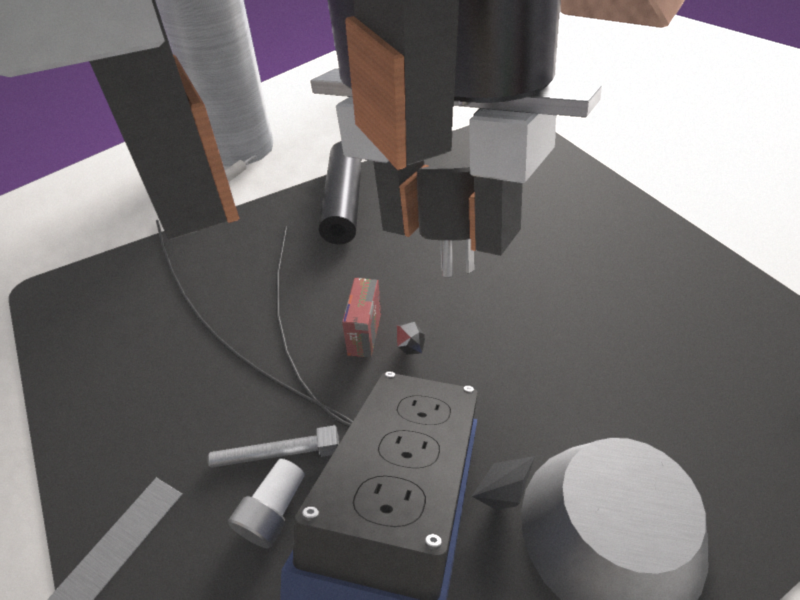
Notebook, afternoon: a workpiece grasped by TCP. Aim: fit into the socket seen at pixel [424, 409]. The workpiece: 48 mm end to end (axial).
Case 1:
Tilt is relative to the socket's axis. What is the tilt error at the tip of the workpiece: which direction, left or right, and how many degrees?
Right, 9°
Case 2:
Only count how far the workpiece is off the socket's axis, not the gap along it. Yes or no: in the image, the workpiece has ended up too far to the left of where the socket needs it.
No
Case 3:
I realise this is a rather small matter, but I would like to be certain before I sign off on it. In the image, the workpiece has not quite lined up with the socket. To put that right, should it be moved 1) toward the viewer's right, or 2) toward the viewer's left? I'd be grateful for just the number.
2
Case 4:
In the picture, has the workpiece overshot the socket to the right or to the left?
It has overshot to the right.
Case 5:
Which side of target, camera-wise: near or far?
Near.
